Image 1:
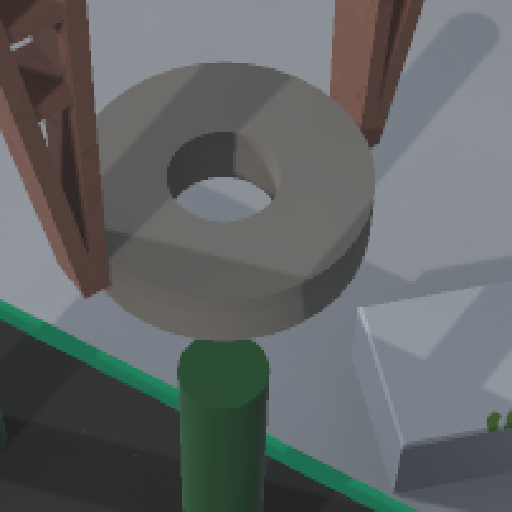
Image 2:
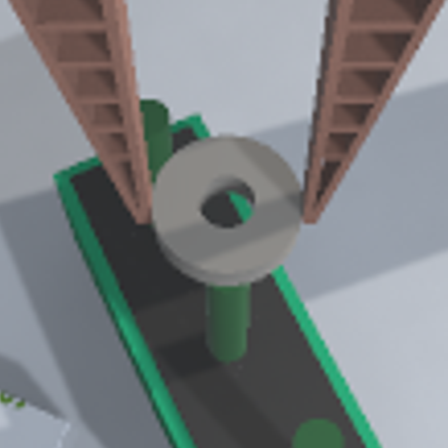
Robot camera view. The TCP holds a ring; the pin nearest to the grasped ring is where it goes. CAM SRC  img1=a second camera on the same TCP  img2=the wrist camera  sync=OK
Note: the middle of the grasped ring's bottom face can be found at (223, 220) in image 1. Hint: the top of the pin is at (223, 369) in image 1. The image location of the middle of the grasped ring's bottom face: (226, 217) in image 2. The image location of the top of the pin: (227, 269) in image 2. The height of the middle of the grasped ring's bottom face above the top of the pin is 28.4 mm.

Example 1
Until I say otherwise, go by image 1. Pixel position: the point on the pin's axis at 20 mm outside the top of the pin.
(224, 268)
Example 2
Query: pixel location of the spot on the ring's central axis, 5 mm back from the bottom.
(223, 189)
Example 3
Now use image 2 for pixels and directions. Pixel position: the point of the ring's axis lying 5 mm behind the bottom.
(226, 206)
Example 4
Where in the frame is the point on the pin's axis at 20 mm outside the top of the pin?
(226, 233)
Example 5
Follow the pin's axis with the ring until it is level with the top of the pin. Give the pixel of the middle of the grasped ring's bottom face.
(227, 269)
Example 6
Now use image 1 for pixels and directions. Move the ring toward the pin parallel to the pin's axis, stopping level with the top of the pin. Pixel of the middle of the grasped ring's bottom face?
(222, 369)
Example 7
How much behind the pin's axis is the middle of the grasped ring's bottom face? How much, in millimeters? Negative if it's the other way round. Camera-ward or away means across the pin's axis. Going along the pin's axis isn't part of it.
0
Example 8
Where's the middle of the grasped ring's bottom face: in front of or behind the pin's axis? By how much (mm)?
0 mm
